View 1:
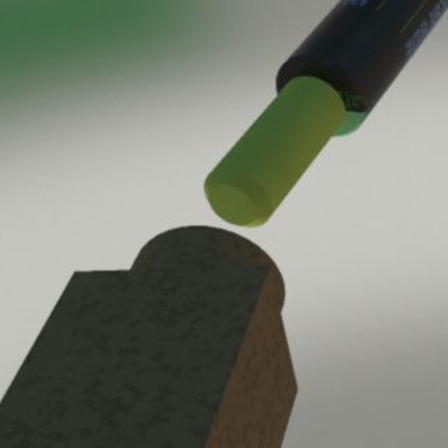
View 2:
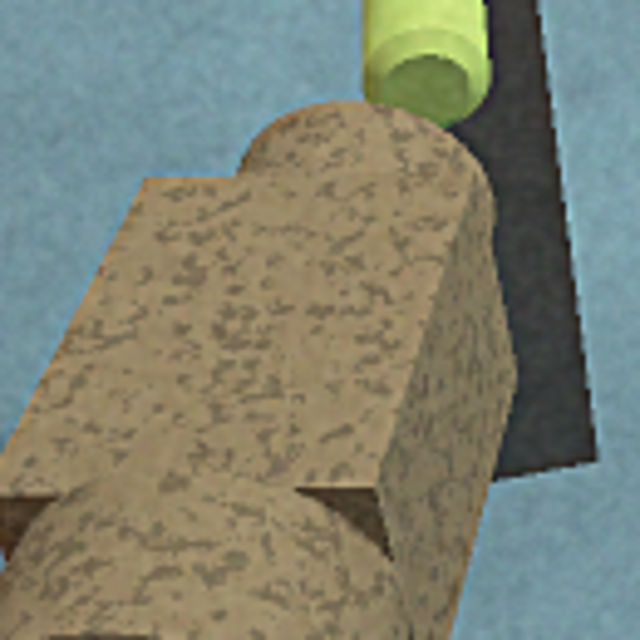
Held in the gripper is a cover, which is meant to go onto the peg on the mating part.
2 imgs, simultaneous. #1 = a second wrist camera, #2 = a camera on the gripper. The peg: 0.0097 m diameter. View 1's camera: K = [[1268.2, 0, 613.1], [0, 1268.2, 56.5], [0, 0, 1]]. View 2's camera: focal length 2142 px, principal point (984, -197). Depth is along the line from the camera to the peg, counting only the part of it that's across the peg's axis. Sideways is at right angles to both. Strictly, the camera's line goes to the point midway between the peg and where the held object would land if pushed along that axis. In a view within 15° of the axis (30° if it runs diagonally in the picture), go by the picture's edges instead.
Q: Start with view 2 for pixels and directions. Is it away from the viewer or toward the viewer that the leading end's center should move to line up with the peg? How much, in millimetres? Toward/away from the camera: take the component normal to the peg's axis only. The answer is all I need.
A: 0 mm

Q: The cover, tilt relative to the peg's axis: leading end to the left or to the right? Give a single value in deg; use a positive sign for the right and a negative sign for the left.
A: 14

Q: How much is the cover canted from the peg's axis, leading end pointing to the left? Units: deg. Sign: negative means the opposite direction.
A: -14

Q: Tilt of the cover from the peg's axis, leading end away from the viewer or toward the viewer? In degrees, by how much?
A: 4° toward

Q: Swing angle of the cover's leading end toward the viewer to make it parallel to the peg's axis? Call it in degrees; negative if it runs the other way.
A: -4

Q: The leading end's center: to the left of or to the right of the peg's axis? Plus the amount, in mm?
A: 4 mm left

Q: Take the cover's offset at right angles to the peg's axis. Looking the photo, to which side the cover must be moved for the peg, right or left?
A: Right
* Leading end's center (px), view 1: (210, 283)
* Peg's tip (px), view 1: (232, 205)
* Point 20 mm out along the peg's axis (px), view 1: (145, 311)
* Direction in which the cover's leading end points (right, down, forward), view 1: [0.00, -0.51, 0.86]
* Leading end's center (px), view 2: (368, 198)
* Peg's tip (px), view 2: (426, 90)
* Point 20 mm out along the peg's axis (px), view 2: (434, 257)
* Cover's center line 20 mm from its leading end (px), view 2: (288, 409)
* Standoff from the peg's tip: 13 mm
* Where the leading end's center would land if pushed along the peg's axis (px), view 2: (367, 91)
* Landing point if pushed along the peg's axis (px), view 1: (263, 215)
